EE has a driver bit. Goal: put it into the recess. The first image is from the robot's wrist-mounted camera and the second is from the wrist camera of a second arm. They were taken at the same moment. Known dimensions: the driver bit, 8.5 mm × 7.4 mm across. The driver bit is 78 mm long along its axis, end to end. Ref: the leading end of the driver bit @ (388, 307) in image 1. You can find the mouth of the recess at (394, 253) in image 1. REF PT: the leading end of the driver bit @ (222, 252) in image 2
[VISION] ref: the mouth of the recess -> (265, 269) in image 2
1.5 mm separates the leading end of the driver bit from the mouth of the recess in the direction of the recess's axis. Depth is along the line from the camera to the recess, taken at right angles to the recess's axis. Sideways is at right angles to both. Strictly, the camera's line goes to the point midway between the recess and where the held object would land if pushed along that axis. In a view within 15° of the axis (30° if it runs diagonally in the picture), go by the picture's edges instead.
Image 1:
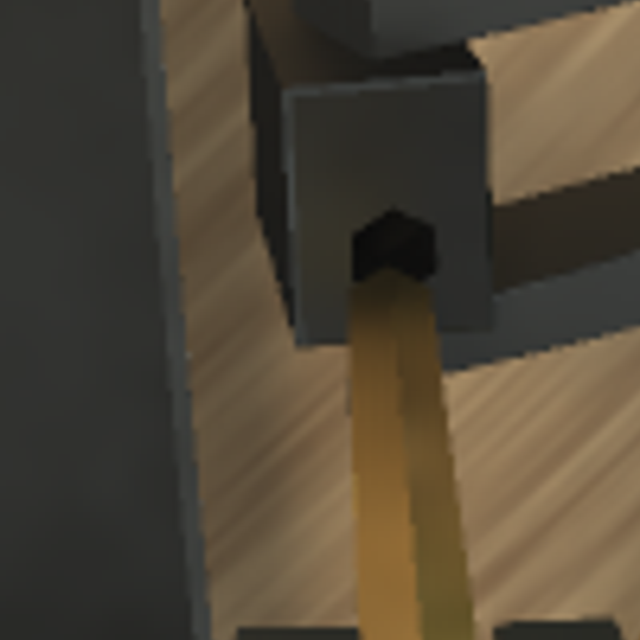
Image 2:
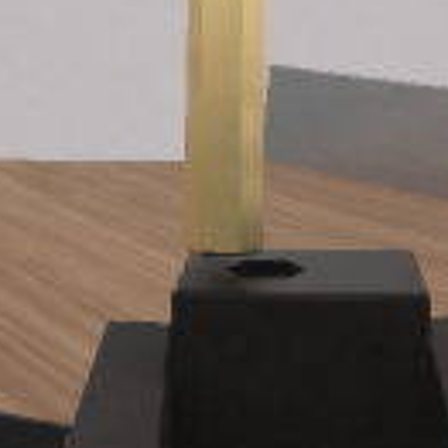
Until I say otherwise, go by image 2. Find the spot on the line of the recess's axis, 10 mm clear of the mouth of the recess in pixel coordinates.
(267, 180)
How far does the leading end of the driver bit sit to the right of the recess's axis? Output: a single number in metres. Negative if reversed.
-0.0045
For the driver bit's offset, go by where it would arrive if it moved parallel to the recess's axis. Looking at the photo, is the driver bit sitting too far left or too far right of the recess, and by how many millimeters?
Too far left, 4.5 mm
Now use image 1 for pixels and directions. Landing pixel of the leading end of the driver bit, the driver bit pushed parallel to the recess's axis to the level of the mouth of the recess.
(386, 300)
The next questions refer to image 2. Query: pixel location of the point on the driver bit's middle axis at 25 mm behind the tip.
(225, 26)
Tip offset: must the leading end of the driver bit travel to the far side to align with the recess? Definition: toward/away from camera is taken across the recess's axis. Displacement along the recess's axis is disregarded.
no
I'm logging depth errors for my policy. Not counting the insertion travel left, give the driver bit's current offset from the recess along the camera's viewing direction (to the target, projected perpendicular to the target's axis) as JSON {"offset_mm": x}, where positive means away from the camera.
{"offset_mm": 1.2}
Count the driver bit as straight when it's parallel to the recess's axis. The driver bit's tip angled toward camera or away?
toward
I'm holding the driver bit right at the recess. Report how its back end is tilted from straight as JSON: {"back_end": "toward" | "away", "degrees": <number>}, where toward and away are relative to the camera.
{"back_end": "away", "degrees": 7}
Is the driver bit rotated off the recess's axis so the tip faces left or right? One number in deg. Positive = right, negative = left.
0
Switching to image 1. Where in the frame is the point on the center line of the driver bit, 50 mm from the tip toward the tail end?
(412, 600)
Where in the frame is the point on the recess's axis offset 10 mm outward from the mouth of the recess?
(413, 295)
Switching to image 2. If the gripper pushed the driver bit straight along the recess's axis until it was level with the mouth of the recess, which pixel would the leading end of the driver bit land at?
(222, 265)
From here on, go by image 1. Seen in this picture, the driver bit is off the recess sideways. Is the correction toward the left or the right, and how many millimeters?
Toward the right, 2.4 mm
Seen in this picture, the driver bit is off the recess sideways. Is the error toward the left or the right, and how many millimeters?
Toward the left, 2.4 mm
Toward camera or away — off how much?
4.0 mm away from the camera.
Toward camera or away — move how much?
4.0 mm toward the camera.
